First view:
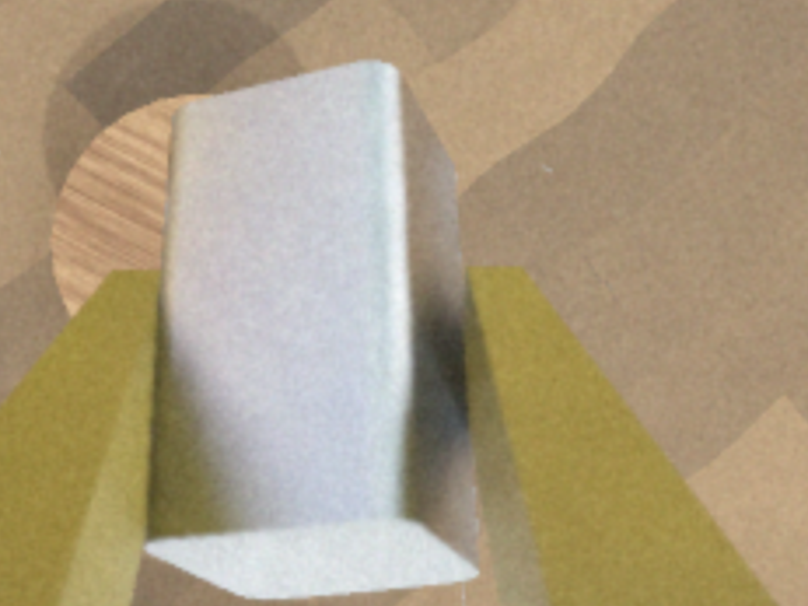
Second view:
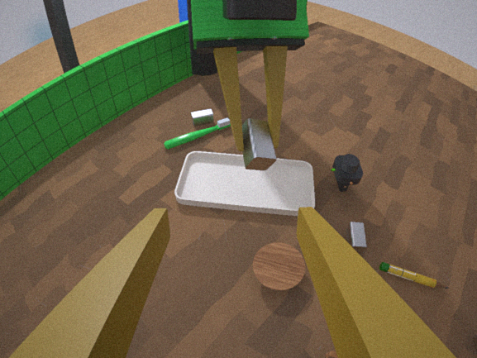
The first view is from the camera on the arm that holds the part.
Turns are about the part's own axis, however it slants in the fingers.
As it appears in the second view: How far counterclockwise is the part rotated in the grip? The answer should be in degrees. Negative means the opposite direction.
-21

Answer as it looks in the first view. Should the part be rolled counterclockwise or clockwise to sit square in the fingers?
Clockwise

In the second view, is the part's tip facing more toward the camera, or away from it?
Toward

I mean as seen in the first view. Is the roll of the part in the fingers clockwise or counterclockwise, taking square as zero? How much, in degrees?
Counterclockwise, 21°
